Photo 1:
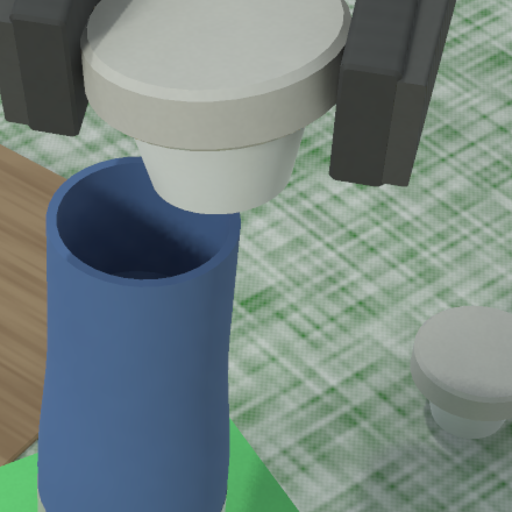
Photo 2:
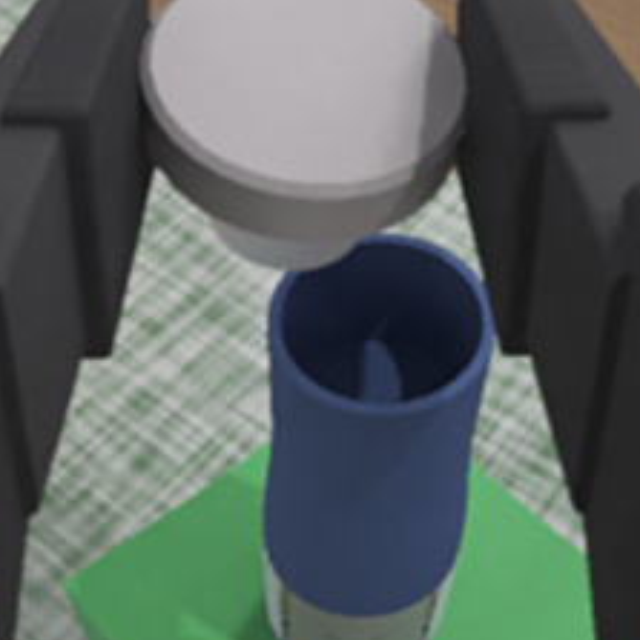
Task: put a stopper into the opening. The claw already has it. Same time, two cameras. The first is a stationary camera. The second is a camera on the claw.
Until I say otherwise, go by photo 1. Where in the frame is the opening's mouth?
[143, 219]
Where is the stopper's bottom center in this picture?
[220, 172]
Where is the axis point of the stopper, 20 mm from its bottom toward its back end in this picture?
[214, 44]
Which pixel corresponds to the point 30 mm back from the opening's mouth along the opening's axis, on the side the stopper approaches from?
[150, 50]
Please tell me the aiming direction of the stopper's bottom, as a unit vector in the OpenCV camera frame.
[0.13, 0.74, 0.66]
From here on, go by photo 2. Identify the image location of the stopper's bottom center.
[286, 204]
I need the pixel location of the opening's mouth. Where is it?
[381, 318]
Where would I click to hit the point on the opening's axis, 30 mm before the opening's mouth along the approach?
[394, 148]
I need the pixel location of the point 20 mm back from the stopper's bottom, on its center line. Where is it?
[305, 85]
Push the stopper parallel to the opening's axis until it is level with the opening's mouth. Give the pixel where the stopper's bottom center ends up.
[288, 287]
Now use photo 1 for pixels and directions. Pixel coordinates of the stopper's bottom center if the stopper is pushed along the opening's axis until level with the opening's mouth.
[213, 256]
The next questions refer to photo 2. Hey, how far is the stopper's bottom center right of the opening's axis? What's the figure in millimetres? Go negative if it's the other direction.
-12
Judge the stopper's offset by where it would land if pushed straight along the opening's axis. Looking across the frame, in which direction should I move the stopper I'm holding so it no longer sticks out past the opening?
To the right.
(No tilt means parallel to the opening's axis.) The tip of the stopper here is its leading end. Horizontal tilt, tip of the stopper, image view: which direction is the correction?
Right
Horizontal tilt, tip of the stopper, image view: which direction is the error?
Left
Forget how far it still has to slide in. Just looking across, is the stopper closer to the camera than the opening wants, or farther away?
farther away
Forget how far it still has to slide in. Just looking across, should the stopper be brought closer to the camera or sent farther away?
closer
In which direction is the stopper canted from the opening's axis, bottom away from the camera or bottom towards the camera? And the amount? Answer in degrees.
away, 3°
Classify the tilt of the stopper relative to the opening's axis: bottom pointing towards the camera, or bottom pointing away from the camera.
away
